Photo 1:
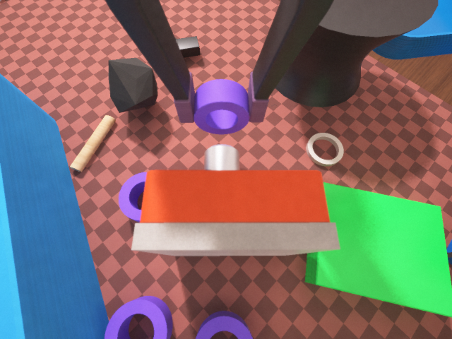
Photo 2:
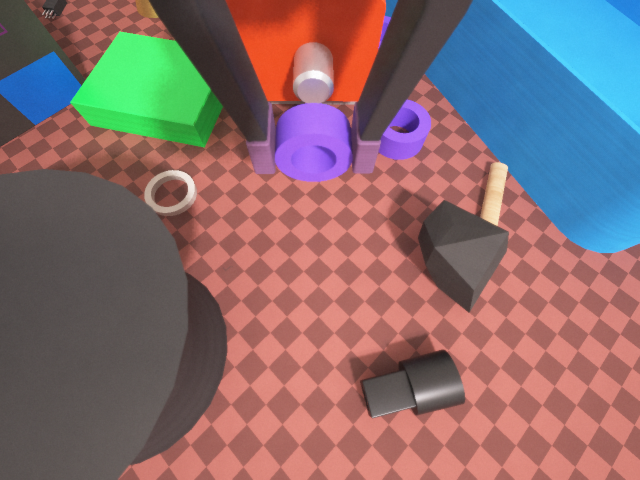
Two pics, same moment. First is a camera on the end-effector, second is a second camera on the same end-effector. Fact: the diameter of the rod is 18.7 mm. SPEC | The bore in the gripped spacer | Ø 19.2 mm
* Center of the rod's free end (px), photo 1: x=221, y=150
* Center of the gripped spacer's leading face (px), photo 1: x=221, y=120
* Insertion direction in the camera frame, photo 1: [0.00, 0.93, -0.38]
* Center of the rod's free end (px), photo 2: x=313, y=91
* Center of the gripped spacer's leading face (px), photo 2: x=313, y=131
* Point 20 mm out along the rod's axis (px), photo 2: x=313, y=126
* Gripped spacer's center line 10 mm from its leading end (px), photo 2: x=313, y=150
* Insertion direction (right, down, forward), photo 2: [0.00, -0.92, 0.39]
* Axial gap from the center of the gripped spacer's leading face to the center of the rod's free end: 21 mm
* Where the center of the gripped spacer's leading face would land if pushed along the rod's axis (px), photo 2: x=313, y=95
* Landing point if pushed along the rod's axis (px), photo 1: x=221, y=152

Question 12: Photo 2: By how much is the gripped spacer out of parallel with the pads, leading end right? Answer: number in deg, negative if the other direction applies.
0

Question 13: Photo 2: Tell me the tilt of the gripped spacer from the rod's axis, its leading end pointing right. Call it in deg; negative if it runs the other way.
-1

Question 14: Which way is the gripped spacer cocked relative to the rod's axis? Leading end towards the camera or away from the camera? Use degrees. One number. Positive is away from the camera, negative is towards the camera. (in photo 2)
0

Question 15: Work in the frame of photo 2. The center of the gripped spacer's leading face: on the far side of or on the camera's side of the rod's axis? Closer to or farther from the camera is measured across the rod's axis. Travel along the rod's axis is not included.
Far side

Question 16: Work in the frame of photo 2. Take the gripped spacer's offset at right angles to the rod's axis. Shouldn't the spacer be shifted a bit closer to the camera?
Yes

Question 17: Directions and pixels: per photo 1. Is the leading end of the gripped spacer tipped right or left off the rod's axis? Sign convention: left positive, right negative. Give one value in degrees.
-1
